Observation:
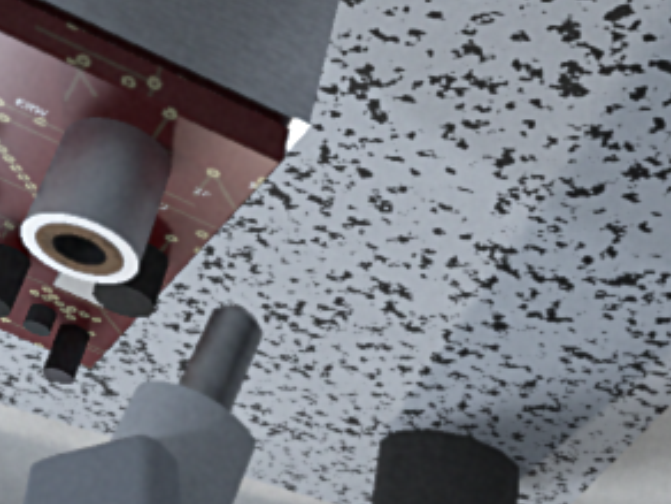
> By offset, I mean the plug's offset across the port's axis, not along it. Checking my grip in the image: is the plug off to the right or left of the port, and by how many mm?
Right, 17.4 mm
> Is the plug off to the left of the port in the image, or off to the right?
It's off to the right.
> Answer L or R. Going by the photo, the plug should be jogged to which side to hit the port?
L
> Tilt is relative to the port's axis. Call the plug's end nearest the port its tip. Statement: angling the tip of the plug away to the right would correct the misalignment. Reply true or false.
false
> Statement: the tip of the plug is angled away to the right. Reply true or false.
true
